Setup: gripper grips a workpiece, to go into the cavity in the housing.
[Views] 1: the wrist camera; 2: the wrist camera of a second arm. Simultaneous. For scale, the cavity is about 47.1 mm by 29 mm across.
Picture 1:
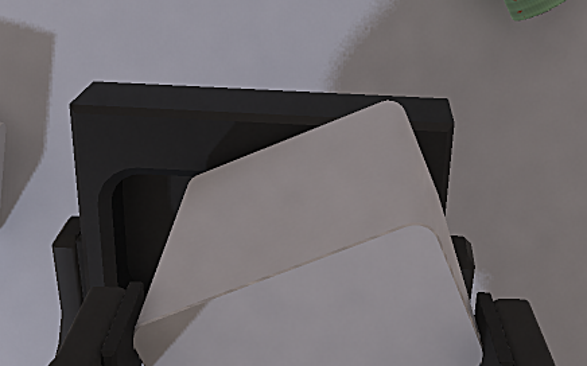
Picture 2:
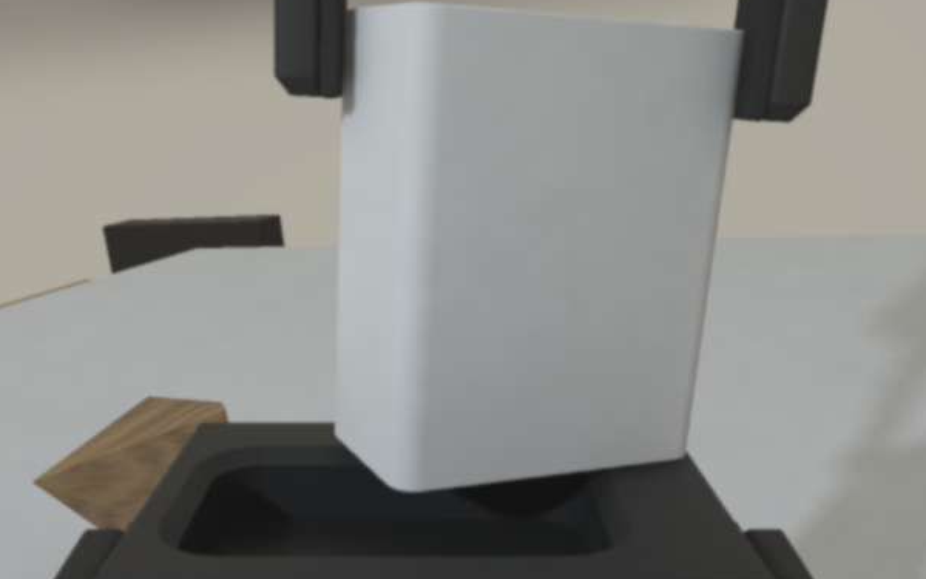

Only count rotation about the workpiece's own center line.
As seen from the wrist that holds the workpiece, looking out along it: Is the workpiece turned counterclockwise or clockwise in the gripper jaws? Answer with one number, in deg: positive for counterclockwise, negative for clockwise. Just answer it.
25

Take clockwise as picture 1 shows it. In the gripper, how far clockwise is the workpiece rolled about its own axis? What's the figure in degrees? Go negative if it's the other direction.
-25
